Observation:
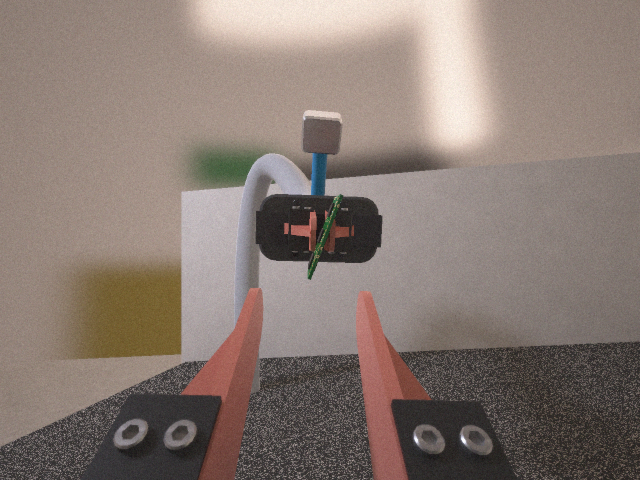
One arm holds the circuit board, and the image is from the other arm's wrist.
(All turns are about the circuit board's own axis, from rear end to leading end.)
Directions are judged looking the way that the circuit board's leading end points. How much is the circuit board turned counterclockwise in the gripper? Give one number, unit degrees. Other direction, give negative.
+19
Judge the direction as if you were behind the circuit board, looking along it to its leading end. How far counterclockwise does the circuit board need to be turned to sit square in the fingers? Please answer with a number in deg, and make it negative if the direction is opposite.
-19
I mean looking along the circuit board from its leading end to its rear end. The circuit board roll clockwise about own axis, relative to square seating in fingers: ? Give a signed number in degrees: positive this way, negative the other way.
+19
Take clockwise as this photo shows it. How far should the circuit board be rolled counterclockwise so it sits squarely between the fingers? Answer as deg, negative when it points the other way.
+19
